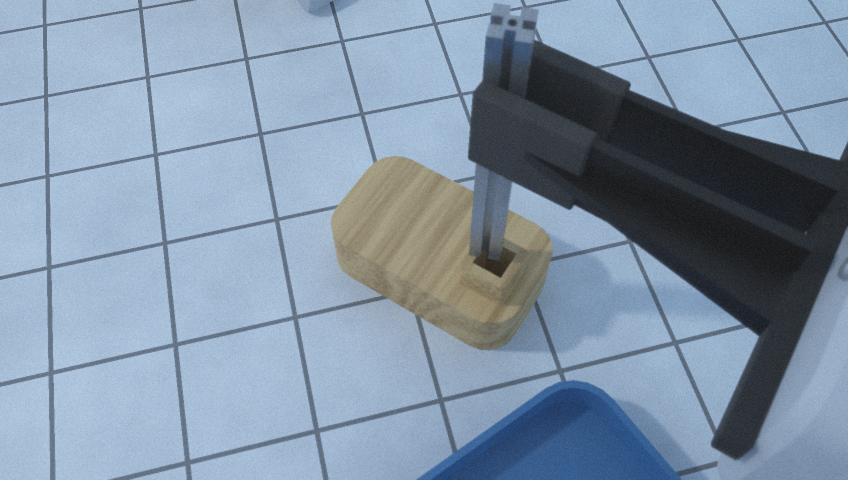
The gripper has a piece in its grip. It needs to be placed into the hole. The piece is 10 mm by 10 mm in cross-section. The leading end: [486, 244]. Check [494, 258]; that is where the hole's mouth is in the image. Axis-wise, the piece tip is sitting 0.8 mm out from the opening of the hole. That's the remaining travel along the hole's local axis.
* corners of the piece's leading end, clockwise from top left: [474, 228], [504, 234], [499, 260], [468, 255]
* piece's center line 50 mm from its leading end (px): [497, 156]
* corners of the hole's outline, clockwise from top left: [488, 238], [516, 253], [500, 278], [472, 262]
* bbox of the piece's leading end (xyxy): [468, 228, 504, 260]
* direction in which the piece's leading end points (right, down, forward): [0.01, 0.49, 0.87]
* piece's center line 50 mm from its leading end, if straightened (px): [499, 152]
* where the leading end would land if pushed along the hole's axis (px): [486, 245]
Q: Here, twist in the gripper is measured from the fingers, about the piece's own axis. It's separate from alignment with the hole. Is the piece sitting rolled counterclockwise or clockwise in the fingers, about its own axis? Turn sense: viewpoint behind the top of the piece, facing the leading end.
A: counterclockwise
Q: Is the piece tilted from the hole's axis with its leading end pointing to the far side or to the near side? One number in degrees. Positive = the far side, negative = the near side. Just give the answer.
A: 1
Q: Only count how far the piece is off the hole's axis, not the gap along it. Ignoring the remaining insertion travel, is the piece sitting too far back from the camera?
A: Yes.
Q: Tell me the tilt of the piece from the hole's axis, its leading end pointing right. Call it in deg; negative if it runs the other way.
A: 0
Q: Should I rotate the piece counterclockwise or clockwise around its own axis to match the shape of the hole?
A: clockwise
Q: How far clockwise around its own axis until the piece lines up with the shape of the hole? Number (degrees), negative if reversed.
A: 20
